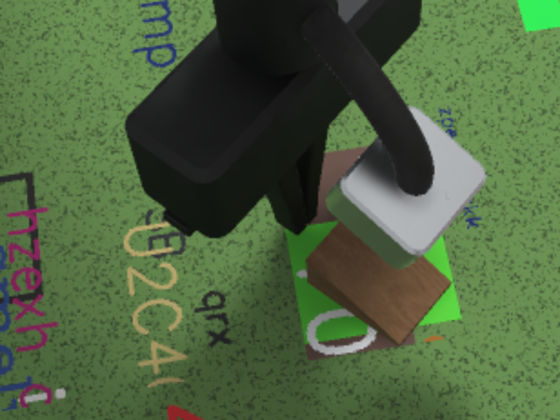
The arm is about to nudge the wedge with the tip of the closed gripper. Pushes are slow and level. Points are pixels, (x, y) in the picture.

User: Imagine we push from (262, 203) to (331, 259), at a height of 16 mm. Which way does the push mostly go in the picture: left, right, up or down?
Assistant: right

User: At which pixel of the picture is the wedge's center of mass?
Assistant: (367, 267)

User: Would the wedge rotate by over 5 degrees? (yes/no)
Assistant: yes
